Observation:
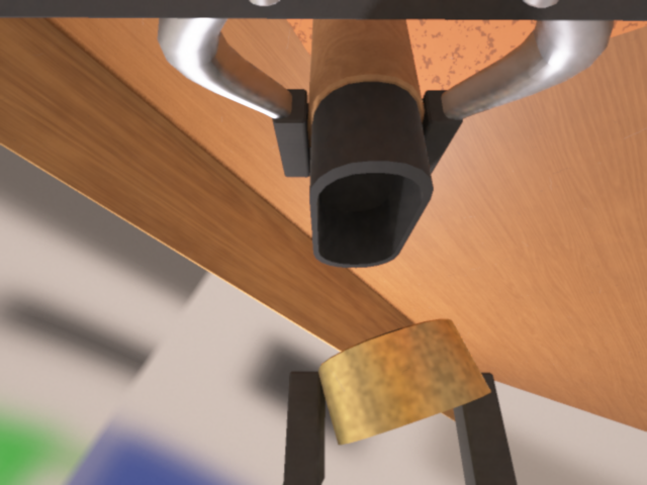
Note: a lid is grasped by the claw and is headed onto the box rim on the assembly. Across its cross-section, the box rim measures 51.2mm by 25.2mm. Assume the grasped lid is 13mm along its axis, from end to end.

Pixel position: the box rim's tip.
(361, 231)

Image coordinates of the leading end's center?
(376, 360)

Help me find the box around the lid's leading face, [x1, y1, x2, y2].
[317, 318, 451, 386]

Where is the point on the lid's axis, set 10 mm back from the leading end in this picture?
(393, 404)

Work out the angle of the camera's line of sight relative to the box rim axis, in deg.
62

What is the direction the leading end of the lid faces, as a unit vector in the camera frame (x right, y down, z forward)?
[-0.28, -0.81, 0.52]

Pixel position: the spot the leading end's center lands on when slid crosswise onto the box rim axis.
(368, 355)

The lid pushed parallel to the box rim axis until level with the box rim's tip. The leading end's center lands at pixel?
(370, 251)

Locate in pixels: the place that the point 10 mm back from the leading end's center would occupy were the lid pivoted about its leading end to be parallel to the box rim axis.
(379, 407)

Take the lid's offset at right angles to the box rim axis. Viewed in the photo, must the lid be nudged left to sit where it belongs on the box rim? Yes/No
Yes

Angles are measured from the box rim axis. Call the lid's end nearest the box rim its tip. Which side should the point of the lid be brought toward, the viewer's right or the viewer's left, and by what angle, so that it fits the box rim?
The viewer's right, 18°

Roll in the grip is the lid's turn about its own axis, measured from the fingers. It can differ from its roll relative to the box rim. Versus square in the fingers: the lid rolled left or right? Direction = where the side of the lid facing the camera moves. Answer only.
right

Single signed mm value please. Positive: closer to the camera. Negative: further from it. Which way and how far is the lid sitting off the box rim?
-13.0

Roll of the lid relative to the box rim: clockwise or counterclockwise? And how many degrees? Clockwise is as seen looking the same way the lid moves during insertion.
1° counterclockwise

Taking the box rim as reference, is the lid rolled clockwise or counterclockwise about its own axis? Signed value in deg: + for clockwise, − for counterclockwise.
-1

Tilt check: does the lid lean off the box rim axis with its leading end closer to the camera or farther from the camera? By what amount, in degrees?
4° farther
